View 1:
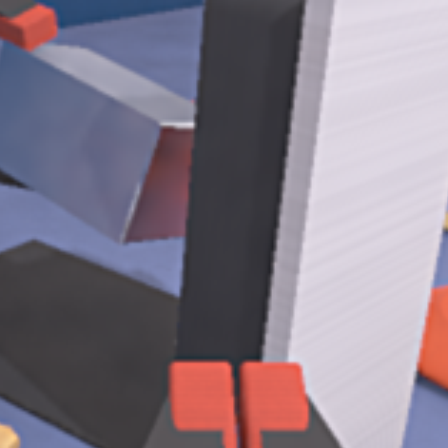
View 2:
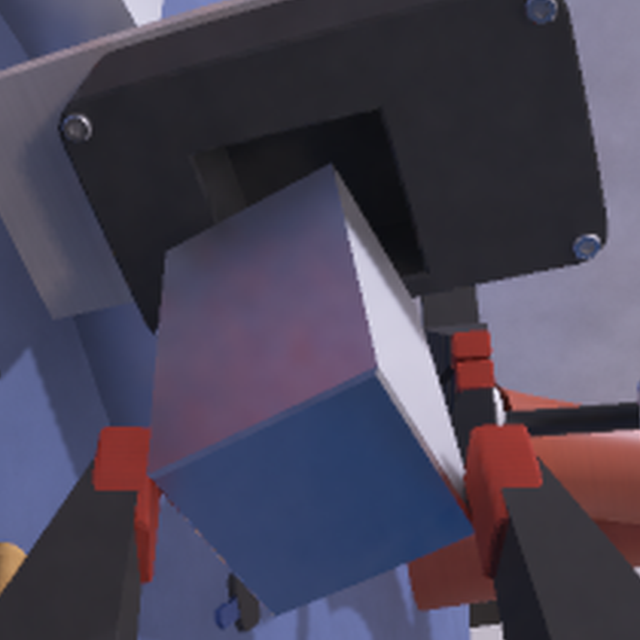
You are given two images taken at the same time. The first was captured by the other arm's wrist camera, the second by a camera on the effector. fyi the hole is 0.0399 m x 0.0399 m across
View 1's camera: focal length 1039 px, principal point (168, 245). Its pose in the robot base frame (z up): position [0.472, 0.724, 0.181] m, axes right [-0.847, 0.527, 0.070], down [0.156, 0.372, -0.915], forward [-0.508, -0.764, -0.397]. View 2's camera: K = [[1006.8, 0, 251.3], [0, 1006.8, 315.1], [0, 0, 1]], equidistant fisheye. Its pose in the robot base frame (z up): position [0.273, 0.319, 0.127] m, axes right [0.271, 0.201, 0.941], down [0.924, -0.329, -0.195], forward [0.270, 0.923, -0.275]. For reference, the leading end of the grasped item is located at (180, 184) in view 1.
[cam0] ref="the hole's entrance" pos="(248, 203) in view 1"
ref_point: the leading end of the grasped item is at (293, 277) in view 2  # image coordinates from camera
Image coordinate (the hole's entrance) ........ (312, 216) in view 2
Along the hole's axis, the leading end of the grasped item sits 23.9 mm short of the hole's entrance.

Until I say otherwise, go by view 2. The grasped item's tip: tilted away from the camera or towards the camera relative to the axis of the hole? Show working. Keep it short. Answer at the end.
Tip at (293, 277)
50 mm back along its center line: (313, 445)
If it were straight, that would be at (266, 456)
The difference has a component of 14.7 px towards the camera
At about 4.79 px/mm, that's 14.7 / 4.79 = 3.1 mm
Its rear end leans asin(3.1 / 50) = 4° that way, so its tip points away from the camera
=> away
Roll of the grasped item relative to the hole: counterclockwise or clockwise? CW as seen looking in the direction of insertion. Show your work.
Across its tip, its midline runs from (218, 315) to (371, 237)
Matched to the hole, that would run from (210, 301) to (378, 251)
So it's rolled about 12° counterclockwise
=> counterclockwise
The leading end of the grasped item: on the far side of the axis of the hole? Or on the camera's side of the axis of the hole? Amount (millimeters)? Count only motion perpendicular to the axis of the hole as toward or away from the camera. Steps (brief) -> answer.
View 2: tip at (293, 277), hole at (312, 216)
View 1: tip at (180, 184), hole at (248, 203)
Let g be the gap along the axis, d the offset away from view 2's camera, and s the offset to the right in view 2
s ≈ -2.0 mm
In view 2 it looks 12.0 mm out along the axis: 0.5 g + 0.87 d + 0.01 s = 12.0
In view 1 it looks 19.3 mm out along the axis: 0.84 g + 0.36 d + 0.41 s = 19.3
Solving: g = 23.9 mm, d = 0.1 mm
=> far side, 0.1 mm
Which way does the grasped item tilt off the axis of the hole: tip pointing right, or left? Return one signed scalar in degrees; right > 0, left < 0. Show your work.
Tip at (293, 277)
50 mm back along its center line: (313, 445)
If it were straight, that would be at (266, 456)
The difference has a component of 45.4 px right
At about 6.59 px/mm, that's 45.4 / 6.59 = 6.9 mm
Its rear end leans asin(6.9 / 50) = 8° that way, so its tip points left
=> -8
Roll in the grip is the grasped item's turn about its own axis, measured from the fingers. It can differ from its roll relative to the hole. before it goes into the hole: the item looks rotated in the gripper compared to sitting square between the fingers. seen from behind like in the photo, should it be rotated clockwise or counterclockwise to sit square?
clockwise
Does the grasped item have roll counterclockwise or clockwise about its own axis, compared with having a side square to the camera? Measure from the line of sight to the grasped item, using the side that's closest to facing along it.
counterclockwise
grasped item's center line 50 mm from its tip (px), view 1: (59, 115)
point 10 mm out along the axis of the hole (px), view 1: (218, 192)
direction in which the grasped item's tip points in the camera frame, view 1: [0.72, 0.45, -0.52]
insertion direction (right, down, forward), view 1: [0.74, 0.31, -0.59]
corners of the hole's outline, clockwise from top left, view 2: (192, 156), (378, 110), (425, 273), (253, 309)
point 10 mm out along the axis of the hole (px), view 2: (308, 240)
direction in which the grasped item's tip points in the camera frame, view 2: [-0.03, -0.54, 0.84]
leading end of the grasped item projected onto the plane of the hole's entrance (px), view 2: (302, 215)
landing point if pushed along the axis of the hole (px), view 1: (249, 209)
